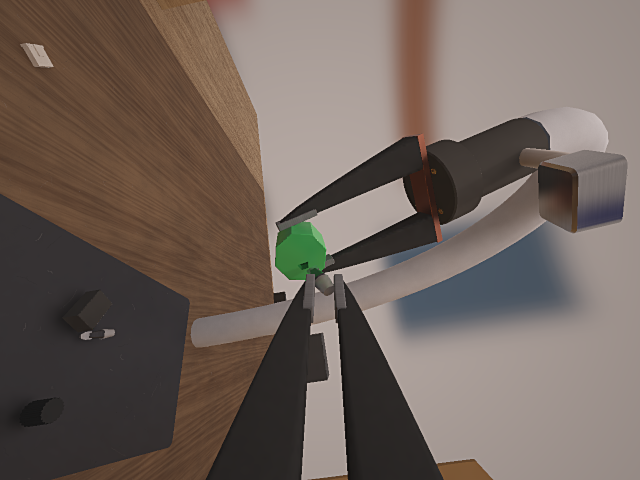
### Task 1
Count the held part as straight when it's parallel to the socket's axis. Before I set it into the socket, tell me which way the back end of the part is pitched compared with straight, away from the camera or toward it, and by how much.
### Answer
Toward the camera by 6°
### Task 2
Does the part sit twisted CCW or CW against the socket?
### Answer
It sits twisted 10° CCW.
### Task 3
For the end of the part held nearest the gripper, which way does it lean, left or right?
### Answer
right
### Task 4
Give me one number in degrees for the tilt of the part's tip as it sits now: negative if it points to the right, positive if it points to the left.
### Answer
+12°
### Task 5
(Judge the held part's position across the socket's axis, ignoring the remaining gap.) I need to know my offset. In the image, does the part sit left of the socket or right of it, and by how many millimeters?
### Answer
Right of it, 5 mm
